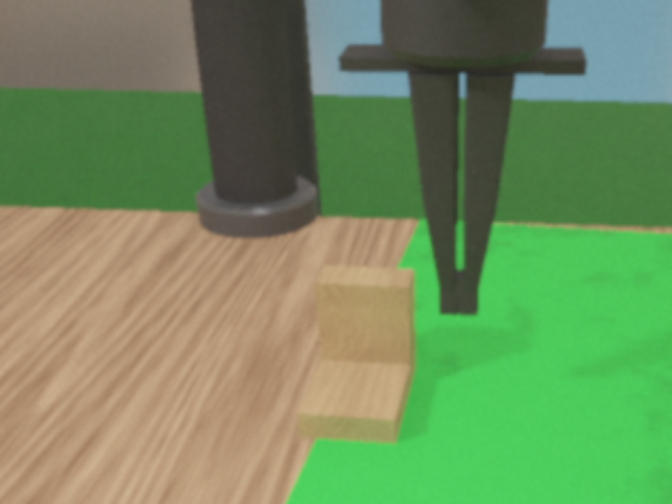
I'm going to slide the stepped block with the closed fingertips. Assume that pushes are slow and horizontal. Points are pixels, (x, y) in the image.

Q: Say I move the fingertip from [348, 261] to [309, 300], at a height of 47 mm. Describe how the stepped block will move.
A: It slides, and turns counterclockwise by about 25° (seen from above).
